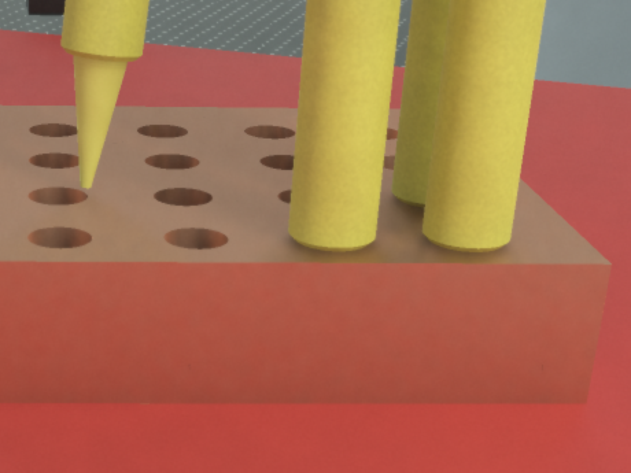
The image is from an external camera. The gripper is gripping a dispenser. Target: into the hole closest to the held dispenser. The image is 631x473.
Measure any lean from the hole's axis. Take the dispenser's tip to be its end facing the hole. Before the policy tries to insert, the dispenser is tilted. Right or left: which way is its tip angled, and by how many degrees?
Left, 6 degrees
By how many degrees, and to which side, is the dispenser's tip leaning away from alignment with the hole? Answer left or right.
6 degrees, left
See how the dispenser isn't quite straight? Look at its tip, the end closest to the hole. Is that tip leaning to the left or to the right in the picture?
Left
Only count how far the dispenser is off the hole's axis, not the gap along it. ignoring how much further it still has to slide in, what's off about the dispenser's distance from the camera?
it's too far
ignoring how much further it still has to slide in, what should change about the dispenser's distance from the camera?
make it closer
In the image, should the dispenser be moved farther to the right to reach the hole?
No
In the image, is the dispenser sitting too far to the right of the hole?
Yes
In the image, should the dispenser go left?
Yes
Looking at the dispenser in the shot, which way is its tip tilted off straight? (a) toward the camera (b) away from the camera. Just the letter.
a
